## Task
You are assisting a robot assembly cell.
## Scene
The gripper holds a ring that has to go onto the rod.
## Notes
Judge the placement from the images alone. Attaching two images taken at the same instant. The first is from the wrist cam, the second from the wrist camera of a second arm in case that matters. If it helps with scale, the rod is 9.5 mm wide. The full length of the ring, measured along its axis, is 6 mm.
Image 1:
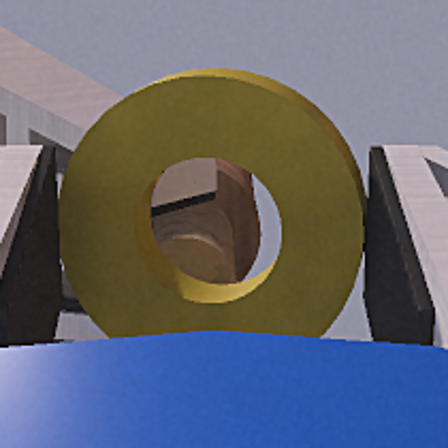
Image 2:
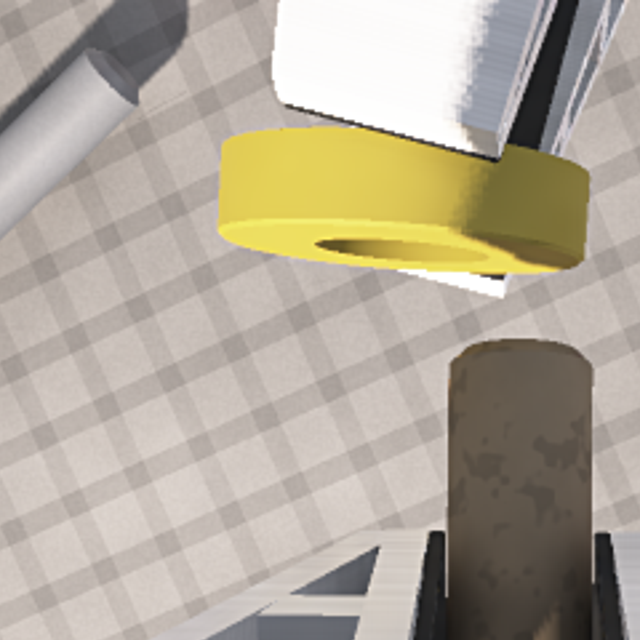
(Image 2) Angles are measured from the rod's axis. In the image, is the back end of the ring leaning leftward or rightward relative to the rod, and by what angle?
Rightward, 3°

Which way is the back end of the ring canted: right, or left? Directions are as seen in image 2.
It's canted right.

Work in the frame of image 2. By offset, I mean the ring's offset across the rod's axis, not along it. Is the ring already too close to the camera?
No

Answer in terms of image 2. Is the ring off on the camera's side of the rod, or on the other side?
the other side

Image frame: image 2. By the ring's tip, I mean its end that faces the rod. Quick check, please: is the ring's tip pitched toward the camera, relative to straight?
No

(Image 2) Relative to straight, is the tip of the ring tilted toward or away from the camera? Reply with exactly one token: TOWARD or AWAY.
AWAY

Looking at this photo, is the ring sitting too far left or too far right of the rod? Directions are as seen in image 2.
It's sitting too far left.

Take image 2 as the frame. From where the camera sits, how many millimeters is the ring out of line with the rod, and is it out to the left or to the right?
8.0 mm, to the left
